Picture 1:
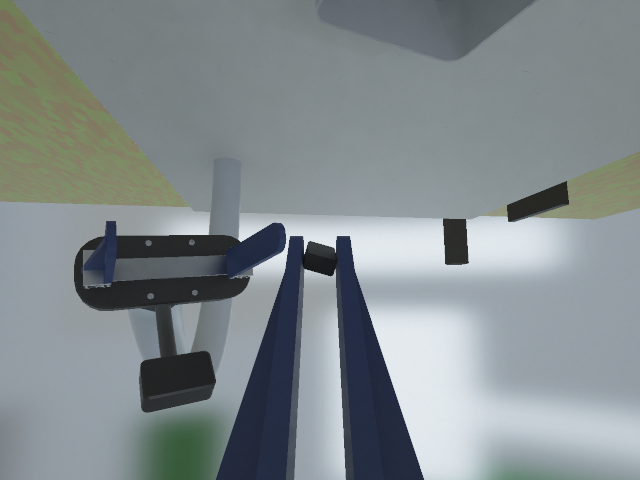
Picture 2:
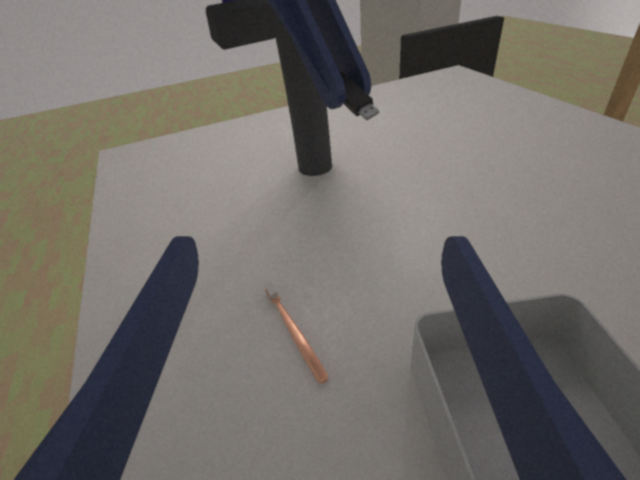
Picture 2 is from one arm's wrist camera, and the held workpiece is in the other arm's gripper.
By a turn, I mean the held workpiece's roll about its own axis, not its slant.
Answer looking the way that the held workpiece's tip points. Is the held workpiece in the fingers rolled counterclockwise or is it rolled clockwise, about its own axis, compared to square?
clockwise
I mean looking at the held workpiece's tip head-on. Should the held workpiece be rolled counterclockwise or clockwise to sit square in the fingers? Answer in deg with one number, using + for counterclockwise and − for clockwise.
-16
